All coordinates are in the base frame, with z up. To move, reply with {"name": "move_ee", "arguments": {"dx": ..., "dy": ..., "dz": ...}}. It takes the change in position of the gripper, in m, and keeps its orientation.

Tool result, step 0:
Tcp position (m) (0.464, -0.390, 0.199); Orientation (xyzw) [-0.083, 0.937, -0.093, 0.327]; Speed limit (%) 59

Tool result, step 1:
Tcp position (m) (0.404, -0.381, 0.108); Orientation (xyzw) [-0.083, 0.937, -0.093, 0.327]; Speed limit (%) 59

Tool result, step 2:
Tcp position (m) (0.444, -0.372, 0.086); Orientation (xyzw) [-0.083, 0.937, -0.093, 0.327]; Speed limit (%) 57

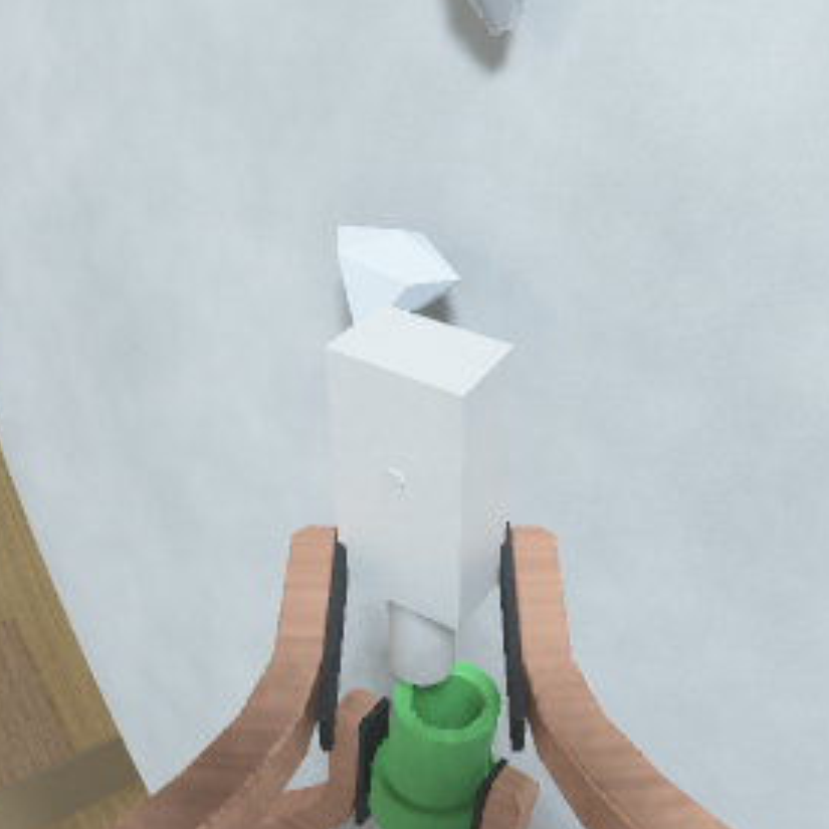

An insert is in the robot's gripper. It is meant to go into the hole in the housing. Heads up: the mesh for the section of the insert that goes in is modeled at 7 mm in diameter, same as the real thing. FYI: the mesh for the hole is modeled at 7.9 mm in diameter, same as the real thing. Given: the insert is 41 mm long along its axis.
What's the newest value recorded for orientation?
[-0.083, 0.937, -0.093, 0.327]
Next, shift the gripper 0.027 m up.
{"name": "move_ee", "arguments": {"dx": 0.000, "dy": 0.000, "dz": 0.027}}
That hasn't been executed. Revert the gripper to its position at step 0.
{"name": "move_ee", "arguments": {"dx": 0.020, "dy": -0.018, "dz": 0.113}}
